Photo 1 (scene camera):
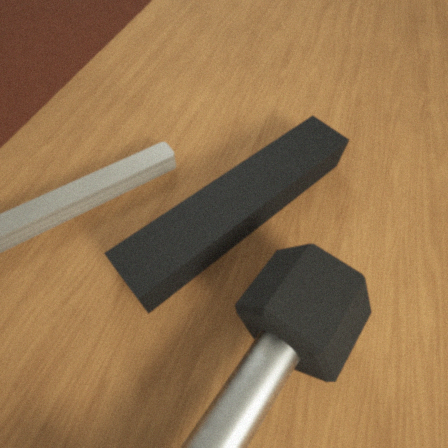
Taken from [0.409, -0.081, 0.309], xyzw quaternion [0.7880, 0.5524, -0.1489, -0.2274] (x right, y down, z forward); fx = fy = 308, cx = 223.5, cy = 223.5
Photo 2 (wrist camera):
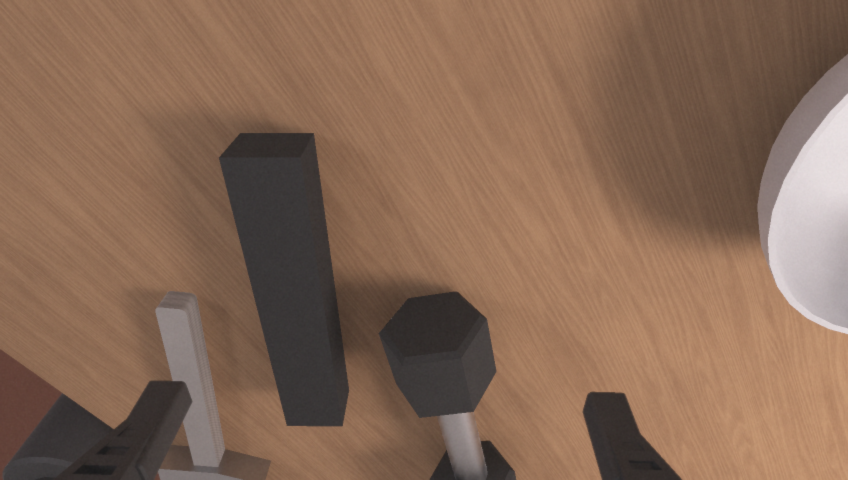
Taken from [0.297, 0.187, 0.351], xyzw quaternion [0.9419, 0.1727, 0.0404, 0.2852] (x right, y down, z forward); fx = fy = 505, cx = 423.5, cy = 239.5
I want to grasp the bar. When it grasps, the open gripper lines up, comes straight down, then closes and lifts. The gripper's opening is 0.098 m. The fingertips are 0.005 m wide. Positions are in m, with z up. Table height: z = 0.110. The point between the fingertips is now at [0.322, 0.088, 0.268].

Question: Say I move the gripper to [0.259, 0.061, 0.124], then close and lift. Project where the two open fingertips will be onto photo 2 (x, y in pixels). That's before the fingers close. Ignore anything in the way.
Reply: [172, 158] and [371, 162]

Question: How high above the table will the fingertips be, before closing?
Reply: 0.014 m

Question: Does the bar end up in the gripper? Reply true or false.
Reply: true

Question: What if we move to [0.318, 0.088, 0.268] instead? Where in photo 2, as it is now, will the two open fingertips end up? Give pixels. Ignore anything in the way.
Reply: [173, 387] and [570, 397]

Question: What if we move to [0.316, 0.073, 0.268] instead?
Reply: [161, 419] and [536, 429]

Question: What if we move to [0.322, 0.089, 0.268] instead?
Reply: [190, 388] and [586, 398]

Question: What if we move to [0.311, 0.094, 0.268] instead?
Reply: [143, 363] and [554, 373]
